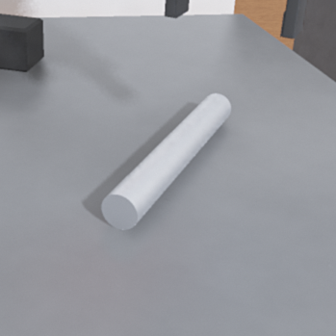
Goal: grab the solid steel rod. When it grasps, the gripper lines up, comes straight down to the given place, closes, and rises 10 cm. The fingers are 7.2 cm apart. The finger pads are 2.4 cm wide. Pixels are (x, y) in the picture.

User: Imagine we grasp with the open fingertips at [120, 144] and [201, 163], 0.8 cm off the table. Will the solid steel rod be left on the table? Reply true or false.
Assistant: false
